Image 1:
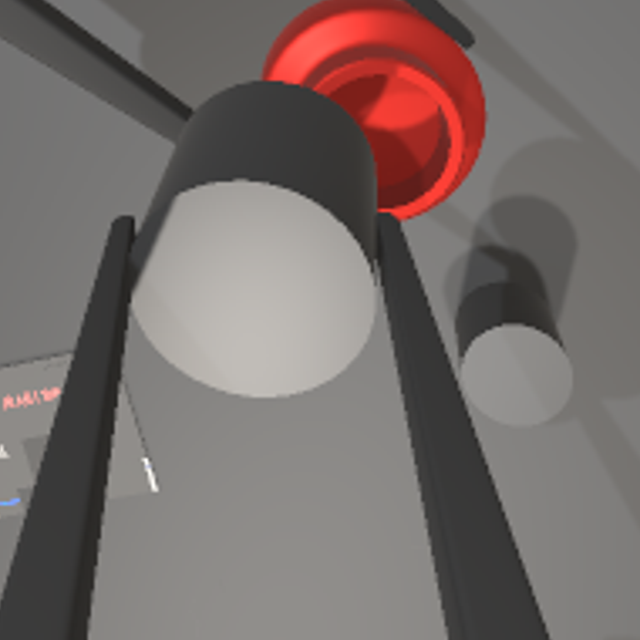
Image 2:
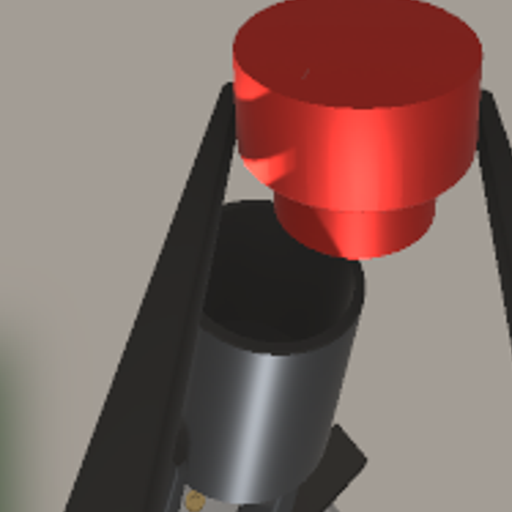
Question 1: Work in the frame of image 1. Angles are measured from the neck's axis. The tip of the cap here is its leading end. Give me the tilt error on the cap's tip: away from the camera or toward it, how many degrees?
Toward the camera, 8°

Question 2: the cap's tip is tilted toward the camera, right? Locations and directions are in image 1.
yes

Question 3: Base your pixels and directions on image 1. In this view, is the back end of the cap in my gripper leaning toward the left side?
Yes

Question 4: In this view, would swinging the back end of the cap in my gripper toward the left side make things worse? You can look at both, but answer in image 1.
Yes

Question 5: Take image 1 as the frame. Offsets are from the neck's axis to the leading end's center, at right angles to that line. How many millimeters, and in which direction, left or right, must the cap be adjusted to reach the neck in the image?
16 mm, right

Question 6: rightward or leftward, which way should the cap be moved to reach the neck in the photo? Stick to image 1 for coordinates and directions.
rightward

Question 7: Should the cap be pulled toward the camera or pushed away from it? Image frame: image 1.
pulled

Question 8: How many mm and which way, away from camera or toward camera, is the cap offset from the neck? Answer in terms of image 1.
1 mm away from the camera.

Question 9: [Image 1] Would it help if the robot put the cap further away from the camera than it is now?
No
